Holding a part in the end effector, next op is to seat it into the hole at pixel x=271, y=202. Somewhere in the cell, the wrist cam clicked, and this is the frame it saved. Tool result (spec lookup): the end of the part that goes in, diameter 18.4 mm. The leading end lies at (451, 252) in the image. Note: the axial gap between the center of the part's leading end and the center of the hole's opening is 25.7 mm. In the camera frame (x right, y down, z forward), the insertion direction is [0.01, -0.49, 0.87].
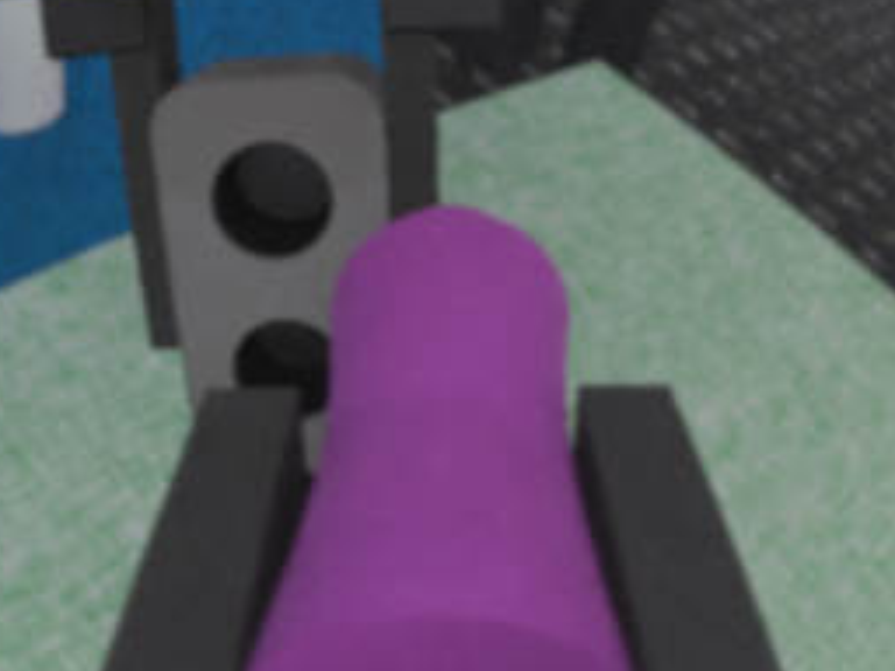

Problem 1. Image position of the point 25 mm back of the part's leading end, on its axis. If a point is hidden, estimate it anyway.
(449, 344)
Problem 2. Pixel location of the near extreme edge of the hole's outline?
(284, 147)
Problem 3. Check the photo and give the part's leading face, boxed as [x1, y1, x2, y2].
[403, 208, 499, 295]
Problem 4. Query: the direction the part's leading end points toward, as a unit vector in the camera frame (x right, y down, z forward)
[0.03, -0.55, 0.84]
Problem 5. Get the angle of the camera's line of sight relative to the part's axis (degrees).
24.5
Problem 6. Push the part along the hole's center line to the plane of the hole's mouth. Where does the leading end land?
(450, 197)
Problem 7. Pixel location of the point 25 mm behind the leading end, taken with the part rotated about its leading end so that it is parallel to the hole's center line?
(452, 331)
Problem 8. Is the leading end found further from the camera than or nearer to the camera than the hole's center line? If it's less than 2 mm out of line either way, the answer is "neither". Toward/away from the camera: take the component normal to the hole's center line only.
nearer
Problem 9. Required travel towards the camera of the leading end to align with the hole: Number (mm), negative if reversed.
-9
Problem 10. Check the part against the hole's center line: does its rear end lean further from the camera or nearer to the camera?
further
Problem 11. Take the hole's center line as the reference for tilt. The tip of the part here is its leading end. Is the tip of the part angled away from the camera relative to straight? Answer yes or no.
no
